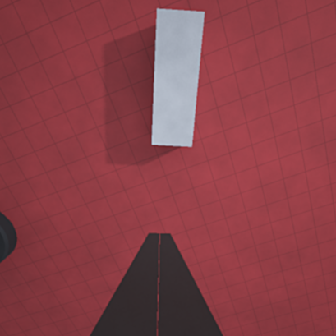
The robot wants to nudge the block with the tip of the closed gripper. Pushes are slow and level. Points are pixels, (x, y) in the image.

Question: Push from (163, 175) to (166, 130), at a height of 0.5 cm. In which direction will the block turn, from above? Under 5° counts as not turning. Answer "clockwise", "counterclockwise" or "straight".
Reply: straight
